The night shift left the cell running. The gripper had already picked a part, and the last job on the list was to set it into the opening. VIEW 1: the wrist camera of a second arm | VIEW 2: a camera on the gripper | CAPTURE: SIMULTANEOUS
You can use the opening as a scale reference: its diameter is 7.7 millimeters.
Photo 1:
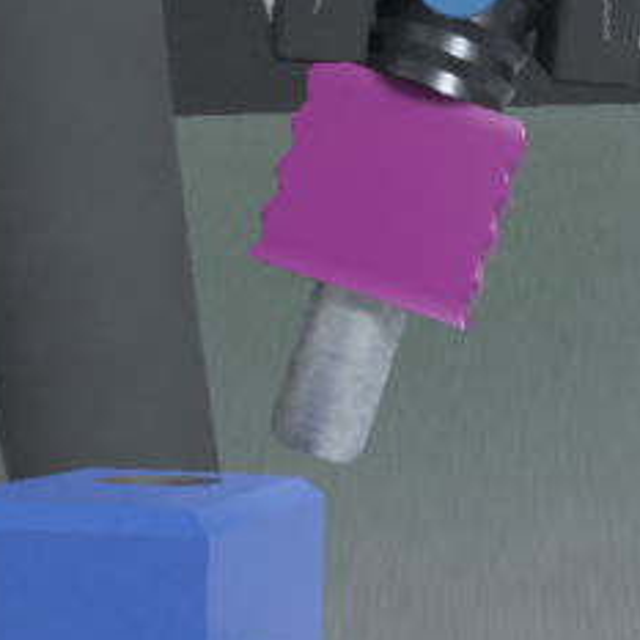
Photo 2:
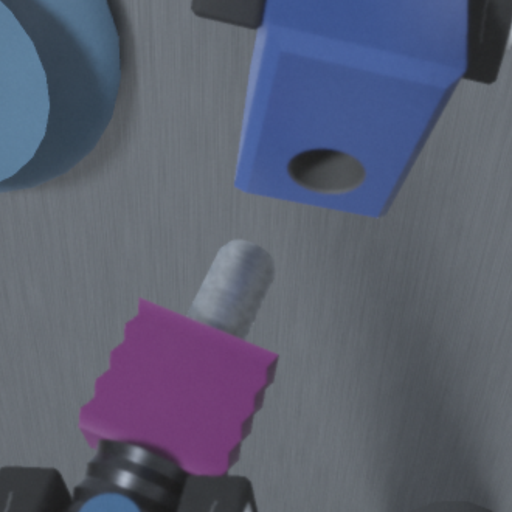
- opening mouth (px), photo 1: x=160, y=479
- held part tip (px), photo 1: x=311, y=450
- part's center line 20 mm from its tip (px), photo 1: x=393, y=204
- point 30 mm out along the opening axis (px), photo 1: x=169, y=12
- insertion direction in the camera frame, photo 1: [-0.03, 1.00, 0.05]
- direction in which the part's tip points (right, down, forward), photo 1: [-0.32, 0.95, 0.03]
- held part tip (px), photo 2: x=251, y=254
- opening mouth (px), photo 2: x=326, y=172
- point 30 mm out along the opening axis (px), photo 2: x=301, y=449
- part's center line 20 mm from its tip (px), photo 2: x=182, y=397
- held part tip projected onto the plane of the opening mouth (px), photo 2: x=252, y=247
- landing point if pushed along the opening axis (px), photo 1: x=310, y=463
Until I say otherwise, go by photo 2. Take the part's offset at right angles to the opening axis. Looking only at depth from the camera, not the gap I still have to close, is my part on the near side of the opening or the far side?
It's on the far side.
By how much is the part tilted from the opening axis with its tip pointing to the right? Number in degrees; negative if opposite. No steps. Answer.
17
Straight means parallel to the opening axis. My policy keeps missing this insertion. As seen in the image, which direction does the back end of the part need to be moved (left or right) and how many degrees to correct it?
Right, 17 degrees
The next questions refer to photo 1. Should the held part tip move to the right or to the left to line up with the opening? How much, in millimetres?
10 mm left
